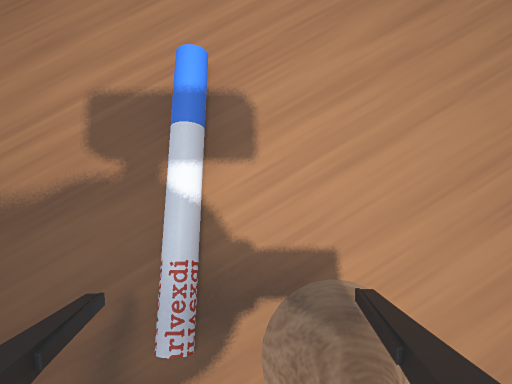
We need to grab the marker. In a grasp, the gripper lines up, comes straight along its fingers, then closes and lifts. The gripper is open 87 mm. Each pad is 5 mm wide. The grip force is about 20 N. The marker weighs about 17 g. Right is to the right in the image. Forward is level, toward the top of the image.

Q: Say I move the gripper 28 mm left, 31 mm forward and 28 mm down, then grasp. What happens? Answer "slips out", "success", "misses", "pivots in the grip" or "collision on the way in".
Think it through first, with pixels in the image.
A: Open fingertips: (78, 219) and (270, 216)
Their height above the table: 8 mm
Way in: clear.
The fingers overlap it by 9 mm from their tips.
Width at the pads: 15 mm
Once gripped, the pads press on it about 5° from head-on.
Weight: about 17 g
Center of mass: (184, 188)
The pads can hold that.
Answer: success
